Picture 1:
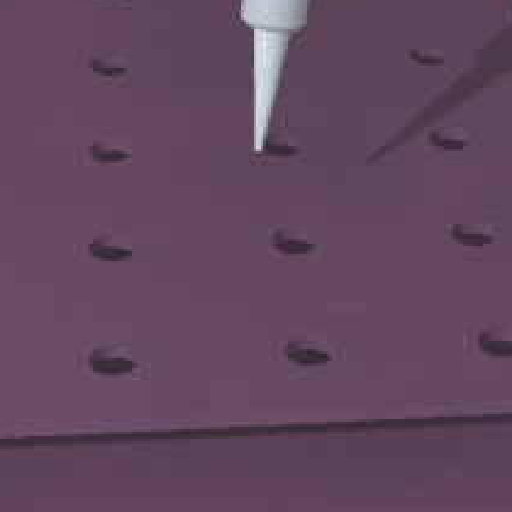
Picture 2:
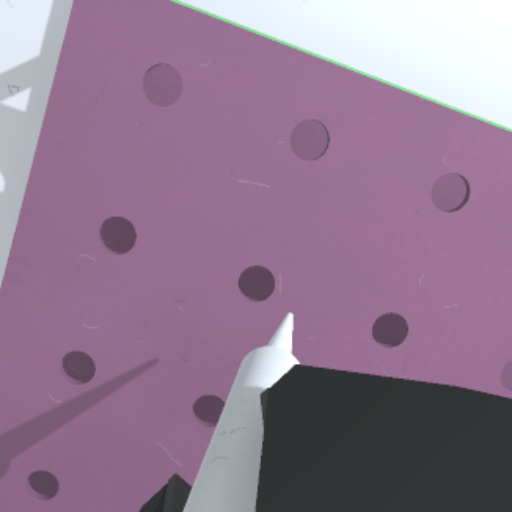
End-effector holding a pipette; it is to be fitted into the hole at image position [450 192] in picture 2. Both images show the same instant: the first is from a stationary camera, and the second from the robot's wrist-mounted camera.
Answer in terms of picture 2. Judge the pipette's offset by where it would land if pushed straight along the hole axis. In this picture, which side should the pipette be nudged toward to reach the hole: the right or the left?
It should be nudged toward the right.
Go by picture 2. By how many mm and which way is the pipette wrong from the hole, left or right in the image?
32.3 mm left
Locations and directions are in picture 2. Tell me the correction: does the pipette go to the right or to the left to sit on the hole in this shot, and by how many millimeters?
To the right, 32.3 millimeters
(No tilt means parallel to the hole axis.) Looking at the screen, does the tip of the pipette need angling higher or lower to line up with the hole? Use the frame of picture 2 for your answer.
Lower
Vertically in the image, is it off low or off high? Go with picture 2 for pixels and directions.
Low
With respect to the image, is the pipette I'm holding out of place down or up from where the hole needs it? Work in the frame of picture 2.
down
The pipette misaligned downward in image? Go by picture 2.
Yes
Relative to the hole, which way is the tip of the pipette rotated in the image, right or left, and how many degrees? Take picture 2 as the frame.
Right, 12 degrees
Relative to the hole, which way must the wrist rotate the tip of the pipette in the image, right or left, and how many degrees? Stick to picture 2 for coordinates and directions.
Left, 12 degrees
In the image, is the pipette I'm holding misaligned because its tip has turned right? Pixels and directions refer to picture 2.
Yes
